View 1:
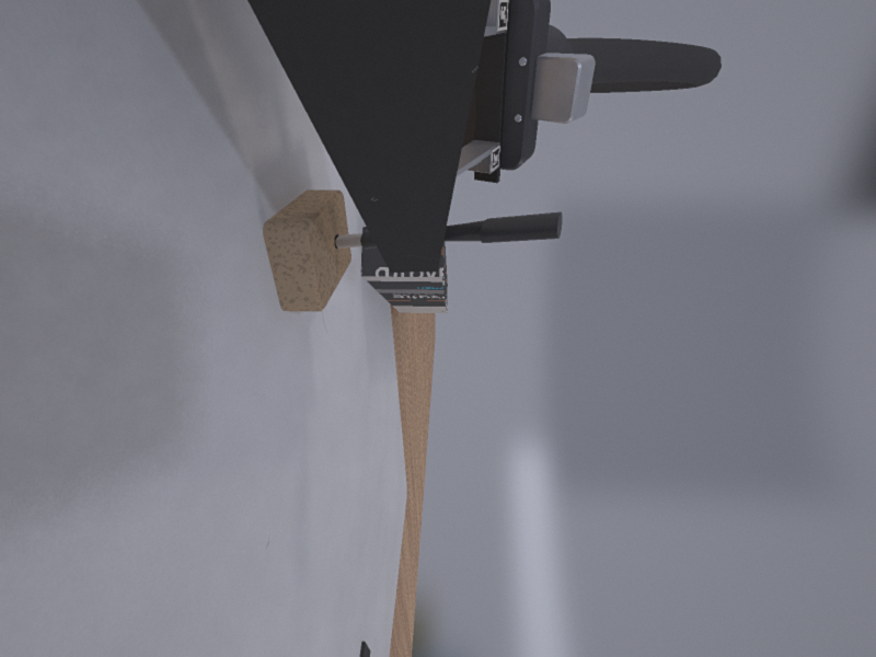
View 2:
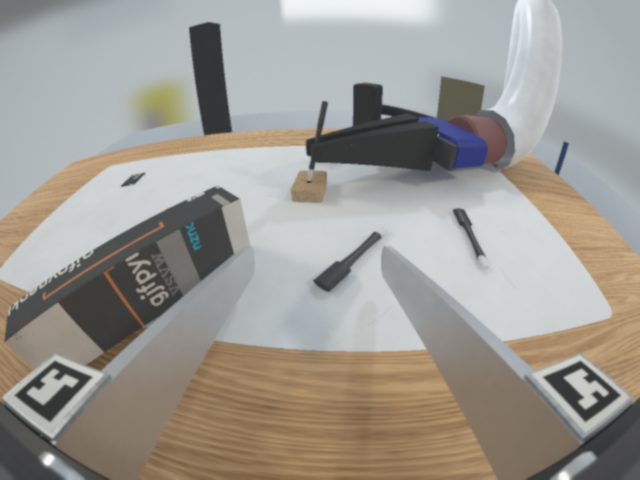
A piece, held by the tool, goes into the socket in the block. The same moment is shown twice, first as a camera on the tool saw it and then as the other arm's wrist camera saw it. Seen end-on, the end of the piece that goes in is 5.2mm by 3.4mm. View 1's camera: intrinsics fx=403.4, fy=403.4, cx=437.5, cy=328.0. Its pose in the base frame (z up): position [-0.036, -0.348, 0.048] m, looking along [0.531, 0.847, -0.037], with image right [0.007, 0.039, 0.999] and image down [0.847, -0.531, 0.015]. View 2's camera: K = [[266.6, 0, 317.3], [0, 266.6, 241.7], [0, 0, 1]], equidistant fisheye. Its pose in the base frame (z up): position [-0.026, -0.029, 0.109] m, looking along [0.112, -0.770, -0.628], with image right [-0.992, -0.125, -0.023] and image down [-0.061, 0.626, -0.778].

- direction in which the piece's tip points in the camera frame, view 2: [-0.20, 0.91, 0.37]
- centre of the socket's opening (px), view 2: (309, 181)
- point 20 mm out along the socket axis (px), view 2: (308, 159)
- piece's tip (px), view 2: (309, 180)
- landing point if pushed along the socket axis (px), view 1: (337, 241)
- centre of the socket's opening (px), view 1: (337, 241)
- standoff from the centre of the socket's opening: 1.0 mm
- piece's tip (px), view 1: (340, 241)

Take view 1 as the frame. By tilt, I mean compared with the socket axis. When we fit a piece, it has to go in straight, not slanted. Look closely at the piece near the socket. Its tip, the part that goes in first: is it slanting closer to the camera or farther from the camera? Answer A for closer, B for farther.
B

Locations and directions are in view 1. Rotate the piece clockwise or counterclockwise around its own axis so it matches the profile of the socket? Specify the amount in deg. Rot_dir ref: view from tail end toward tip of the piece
Can't tell exactly from this view: probably between 17 degrees clockwise and 14 degrees counterclockwise. I'd look again from closer, or from another side.
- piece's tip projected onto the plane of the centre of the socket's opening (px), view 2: (309, 181)
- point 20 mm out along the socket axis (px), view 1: (400, 241)
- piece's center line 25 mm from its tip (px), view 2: (314, 151)
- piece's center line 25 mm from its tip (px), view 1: (411, 236)

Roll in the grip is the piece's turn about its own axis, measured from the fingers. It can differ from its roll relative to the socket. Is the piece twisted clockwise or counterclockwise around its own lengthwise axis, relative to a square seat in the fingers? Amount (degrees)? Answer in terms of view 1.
Can't tell exactly from this view: somewhere between 53 degrees clockwise and 22 degrees clockwise. A closer look or another angle would help.

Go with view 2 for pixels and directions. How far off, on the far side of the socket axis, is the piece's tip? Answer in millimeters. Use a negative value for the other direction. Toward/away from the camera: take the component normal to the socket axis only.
0.0
